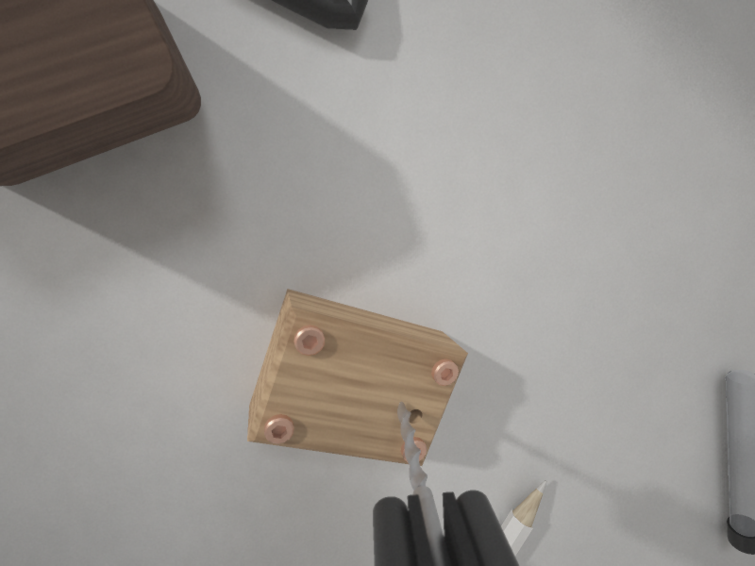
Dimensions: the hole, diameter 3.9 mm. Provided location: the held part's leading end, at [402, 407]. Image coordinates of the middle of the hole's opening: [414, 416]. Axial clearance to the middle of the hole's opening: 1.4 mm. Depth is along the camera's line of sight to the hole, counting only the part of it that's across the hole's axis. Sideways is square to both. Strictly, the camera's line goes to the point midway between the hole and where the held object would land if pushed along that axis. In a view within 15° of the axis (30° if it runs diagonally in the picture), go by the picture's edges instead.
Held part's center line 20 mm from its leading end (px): [413, 453]
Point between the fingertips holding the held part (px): [432, 544]
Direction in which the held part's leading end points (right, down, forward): [-0.04, -0.13, 0.99]
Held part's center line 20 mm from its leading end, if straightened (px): [437, 463]
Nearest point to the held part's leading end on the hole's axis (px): [416, 419]
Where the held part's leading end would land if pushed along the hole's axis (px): [400, 404]
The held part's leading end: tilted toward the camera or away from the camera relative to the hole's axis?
Away
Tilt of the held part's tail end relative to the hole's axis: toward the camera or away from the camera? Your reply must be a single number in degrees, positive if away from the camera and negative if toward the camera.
-12.9
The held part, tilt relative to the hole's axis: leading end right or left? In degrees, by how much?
8.1° right
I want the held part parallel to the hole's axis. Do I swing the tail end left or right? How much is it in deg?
8.1° right
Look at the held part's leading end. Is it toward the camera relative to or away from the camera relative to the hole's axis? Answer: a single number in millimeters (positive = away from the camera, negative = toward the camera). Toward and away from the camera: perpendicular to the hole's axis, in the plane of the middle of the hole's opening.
-5
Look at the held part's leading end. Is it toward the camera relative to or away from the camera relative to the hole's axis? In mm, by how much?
5 mm toward
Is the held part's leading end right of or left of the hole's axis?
Left
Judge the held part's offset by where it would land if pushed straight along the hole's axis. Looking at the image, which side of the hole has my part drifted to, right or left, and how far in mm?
Left, 1 mm
